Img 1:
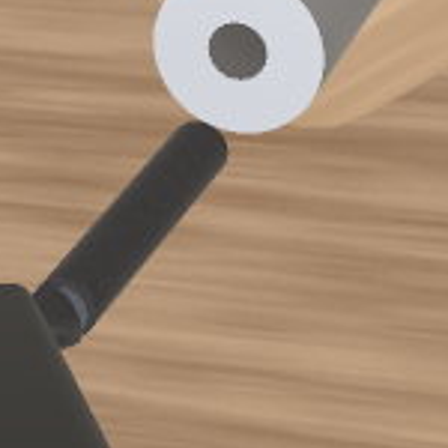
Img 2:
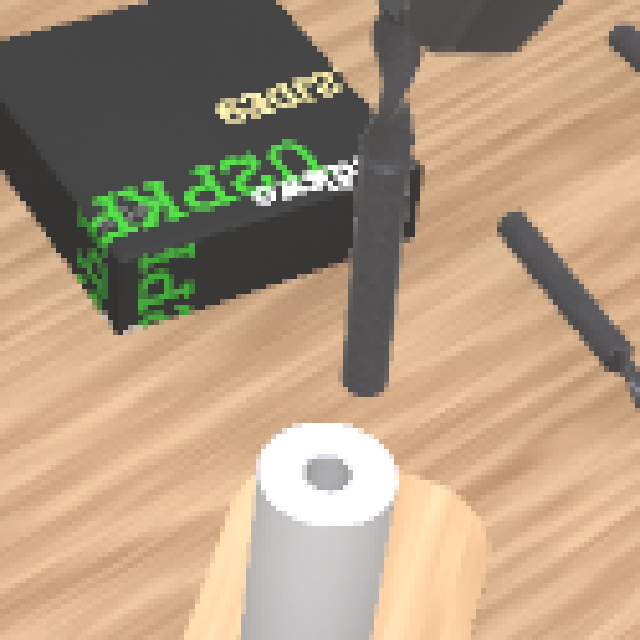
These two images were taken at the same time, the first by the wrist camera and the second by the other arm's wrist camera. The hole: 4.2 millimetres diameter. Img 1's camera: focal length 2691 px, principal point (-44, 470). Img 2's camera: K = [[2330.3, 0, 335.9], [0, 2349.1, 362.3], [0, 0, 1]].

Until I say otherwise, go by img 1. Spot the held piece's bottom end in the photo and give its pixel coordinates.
(201, 146)

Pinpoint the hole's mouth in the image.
(237, 51)

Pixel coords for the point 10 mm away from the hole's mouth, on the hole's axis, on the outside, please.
(192, 111)

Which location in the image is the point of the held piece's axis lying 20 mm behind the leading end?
(89, 278)

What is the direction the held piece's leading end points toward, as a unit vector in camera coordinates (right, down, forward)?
[0.40, -0.49, 0.77]

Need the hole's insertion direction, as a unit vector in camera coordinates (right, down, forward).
[0.38, -0.51, 0.77]

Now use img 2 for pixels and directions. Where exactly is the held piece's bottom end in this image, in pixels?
(364, 383)

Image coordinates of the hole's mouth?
(327, 473)

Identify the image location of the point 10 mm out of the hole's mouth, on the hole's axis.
(339, 391)

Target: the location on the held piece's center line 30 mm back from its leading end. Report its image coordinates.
(392, 93)

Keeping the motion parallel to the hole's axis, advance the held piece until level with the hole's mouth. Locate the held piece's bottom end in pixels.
(350, 479)

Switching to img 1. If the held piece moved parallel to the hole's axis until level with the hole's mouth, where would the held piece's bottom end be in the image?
(253, 75)

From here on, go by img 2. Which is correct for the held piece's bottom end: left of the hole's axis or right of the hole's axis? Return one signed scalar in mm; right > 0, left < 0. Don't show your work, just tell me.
+2.0

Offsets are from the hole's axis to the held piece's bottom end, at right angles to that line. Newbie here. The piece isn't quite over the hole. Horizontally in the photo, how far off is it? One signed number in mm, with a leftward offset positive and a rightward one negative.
-2.0 mm

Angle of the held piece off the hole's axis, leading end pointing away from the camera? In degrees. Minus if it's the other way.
0.0

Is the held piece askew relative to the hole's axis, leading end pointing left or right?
Right

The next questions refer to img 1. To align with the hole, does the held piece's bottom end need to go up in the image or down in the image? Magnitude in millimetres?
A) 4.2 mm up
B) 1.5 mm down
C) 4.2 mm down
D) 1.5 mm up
D

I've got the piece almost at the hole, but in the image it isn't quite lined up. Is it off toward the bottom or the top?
bottom
